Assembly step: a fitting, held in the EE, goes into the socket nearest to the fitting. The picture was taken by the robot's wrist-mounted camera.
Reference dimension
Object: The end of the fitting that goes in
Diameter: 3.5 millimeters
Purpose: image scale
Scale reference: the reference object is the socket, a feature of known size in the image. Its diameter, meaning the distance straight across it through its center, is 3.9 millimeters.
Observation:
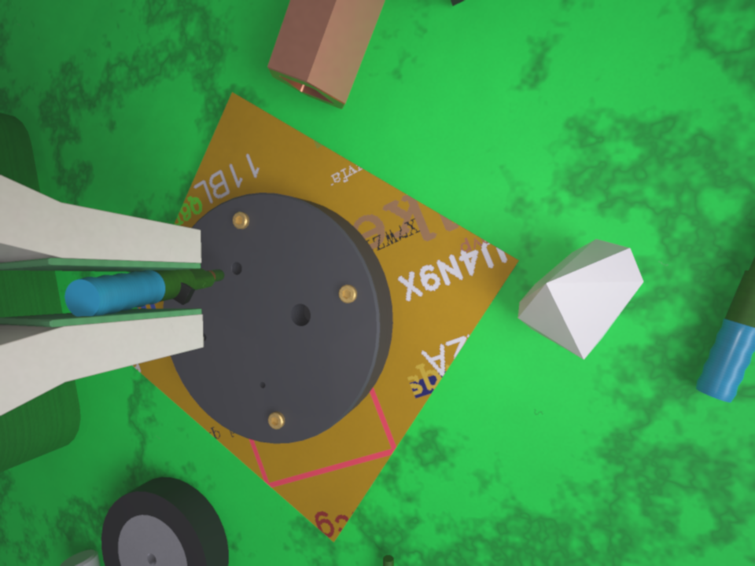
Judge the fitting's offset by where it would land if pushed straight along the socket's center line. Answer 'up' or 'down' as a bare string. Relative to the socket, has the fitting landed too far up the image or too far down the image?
down
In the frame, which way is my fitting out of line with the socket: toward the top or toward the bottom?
bottom
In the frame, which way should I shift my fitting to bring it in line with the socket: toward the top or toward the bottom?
top
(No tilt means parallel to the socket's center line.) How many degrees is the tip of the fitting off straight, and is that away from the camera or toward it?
10°, away from the camera
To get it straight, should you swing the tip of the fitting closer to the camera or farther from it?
closer
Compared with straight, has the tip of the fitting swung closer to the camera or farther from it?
farther
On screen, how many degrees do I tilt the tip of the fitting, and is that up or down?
3°, down
